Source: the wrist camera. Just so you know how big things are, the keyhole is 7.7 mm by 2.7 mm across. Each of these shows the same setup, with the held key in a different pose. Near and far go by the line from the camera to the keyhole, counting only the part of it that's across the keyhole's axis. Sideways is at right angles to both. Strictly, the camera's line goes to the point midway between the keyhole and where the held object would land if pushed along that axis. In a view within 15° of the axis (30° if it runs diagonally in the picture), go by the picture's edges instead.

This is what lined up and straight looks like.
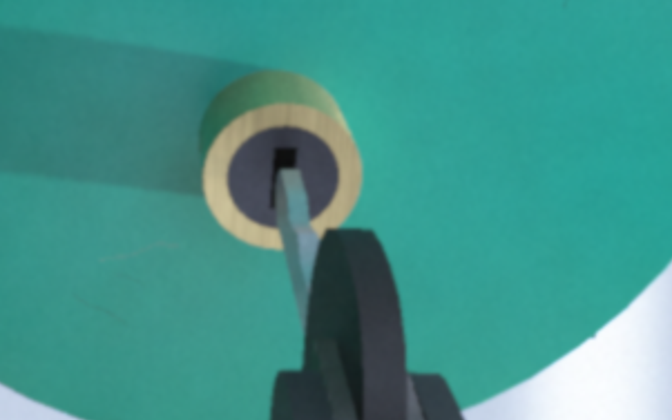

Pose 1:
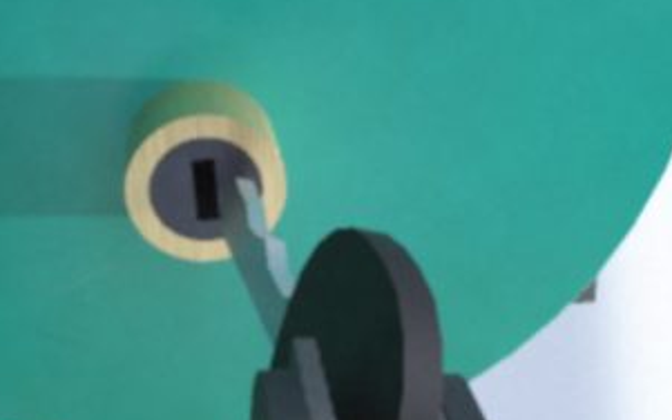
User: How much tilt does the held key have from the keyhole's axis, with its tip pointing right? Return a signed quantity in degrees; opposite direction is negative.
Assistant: -7

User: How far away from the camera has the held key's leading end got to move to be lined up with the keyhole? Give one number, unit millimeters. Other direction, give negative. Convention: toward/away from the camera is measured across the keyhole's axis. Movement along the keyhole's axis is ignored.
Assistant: -1

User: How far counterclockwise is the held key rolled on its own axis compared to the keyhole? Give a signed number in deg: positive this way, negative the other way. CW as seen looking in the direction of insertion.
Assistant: -20

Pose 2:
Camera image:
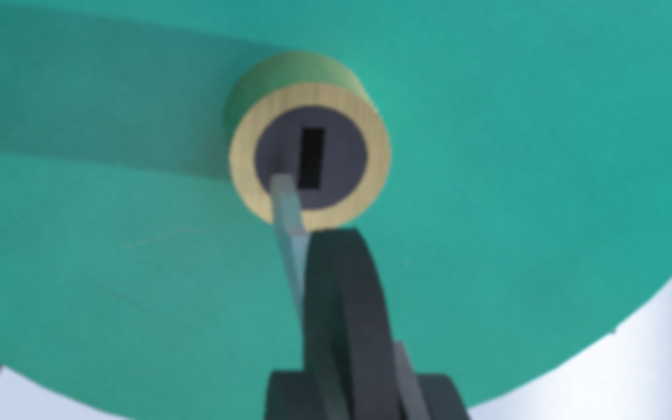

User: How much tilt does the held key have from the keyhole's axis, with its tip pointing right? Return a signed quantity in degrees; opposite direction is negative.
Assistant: -1

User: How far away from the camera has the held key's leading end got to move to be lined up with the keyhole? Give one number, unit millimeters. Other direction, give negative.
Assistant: -2

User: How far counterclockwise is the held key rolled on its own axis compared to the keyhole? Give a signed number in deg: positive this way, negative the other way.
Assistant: 4

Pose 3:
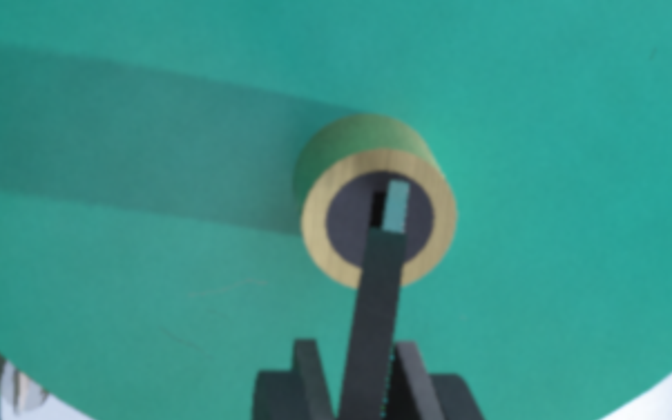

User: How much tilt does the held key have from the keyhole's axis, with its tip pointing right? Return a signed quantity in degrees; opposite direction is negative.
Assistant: 12

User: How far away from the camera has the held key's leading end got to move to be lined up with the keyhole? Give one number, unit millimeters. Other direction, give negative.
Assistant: 3

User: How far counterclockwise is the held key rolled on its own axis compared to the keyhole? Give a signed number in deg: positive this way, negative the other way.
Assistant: 1

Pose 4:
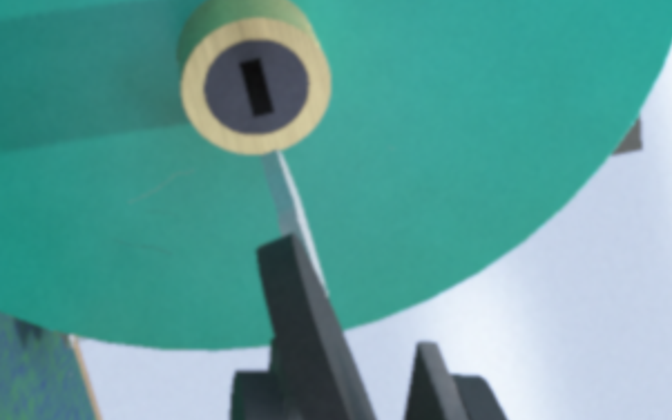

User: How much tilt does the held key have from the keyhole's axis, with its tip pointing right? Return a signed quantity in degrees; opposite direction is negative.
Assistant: 0

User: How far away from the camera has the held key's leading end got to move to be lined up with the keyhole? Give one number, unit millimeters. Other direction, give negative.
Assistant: -3

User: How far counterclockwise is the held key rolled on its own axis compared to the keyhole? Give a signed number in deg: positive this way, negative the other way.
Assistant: 9

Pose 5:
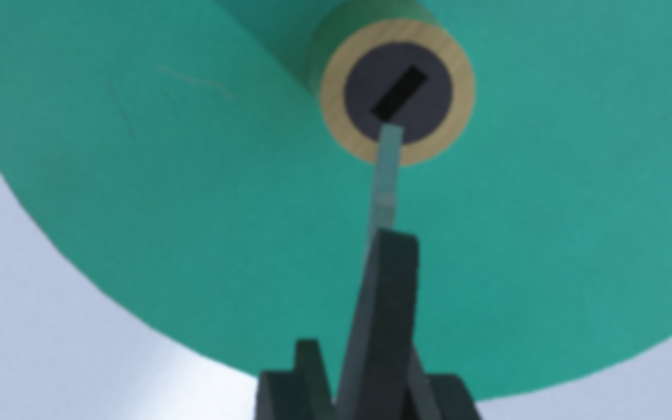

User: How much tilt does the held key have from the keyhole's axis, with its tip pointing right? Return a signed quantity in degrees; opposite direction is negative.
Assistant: 16

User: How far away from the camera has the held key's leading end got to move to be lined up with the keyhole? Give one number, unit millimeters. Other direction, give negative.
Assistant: -1

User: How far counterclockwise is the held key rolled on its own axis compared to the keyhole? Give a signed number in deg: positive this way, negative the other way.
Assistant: 32

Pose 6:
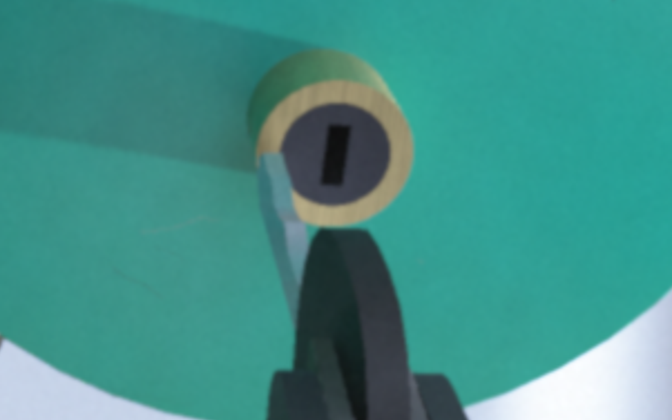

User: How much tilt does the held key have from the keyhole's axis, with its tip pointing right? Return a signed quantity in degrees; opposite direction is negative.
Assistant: -1

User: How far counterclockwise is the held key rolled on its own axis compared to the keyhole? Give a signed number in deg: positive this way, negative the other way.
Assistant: 2

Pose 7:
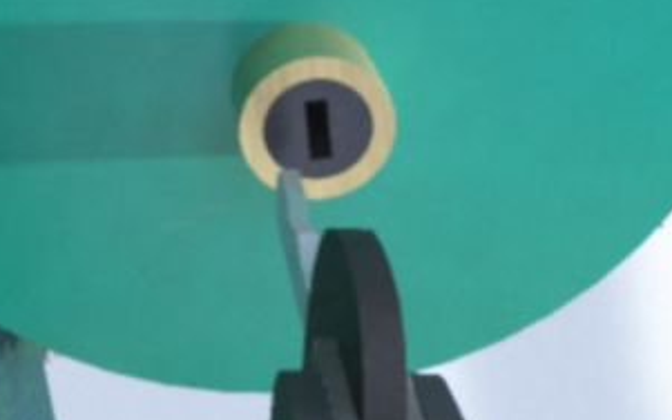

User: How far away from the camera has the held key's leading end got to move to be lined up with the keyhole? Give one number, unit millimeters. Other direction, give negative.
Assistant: -3

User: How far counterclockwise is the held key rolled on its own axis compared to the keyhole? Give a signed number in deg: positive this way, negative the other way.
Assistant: -10
